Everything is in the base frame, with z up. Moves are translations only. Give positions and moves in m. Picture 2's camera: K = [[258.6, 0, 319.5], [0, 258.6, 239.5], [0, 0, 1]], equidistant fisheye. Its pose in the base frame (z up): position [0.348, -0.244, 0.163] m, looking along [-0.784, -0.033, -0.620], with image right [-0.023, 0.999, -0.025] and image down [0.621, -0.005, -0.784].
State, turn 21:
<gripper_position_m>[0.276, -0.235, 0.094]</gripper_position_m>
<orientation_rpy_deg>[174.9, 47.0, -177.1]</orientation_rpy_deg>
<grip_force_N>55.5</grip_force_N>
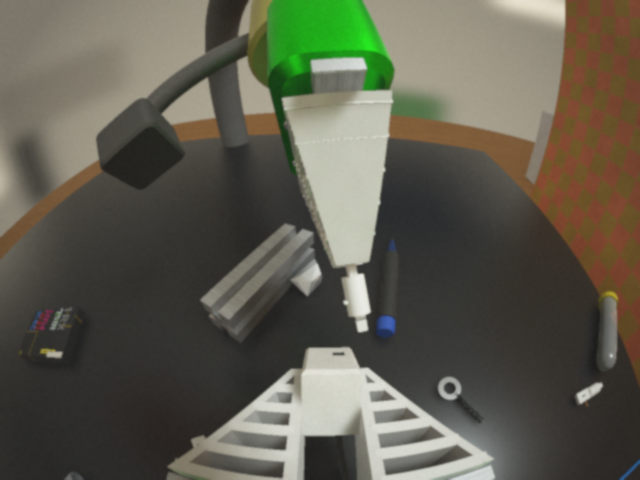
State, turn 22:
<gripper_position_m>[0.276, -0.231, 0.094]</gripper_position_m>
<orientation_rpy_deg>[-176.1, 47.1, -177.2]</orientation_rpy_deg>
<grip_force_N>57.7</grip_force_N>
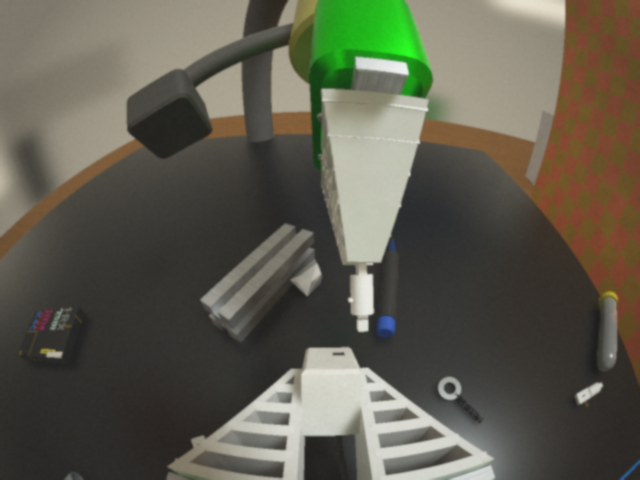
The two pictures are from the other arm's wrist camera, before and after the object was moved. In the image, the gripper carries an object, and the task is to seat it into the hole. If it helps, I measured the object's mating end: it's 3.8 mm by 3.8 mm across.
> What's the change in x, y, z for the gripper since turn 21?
[0.000, 0.004, 0.000]
